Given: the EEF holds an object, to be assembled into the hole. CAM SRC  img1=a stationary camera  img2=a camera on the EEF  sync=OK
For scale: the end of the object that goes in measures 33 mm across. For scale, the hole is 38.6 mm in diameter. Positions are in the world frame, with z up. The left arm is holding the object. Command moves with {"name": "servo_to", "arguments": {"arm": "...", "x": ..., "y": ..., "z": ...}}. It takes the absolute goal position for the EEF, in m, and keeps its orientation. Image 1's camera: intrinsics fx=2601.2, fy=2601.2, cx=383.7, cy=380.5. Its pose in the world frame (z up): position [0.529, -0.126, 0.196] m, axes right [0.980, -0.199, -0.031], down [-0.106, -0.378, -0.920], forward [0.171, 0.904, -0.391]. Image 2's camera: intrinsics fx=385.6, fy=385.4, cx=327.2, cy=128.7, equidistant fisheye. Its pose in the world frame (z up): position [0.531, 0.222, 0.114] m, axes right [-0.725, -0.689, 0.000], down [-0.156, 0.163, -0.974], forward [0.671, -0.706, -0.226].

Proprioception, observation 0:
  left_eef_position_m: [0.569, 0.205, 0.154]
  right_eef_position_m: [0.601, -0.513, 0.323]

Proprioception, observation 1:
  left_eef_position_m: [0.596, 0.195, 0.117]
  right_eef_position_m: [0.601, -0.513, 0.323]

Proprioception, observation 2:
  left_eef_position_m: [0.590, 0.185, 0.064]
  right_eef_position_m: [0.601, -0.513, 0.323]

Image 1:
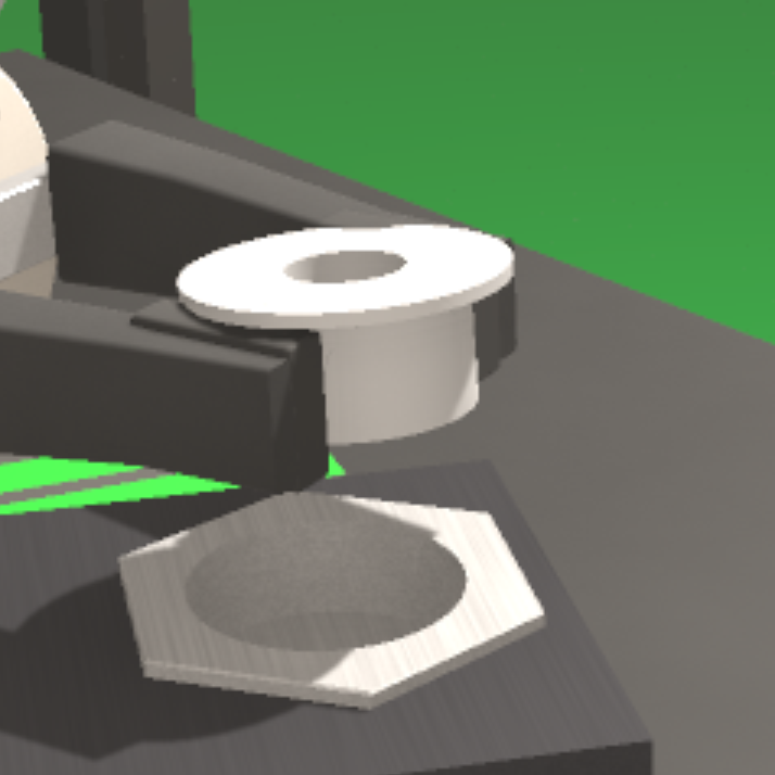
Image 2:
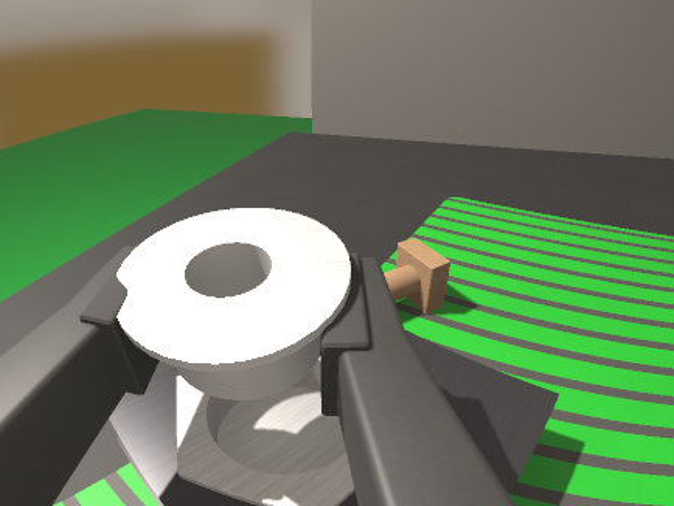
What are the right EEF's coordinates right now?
[0.601, -0.513, 0.323]
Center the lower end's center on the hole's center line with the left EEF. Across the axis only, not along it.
{"name": "servo_to", "arguments": {"arm": "left", "x": 0.584, "y": 0.181, "z": 0.064}}
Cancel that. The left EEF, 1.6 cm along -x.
{"name": "servo_to", "arguments": {"arm": "left", "x": 0.574, "y": 0.185, "z": 0.064}}
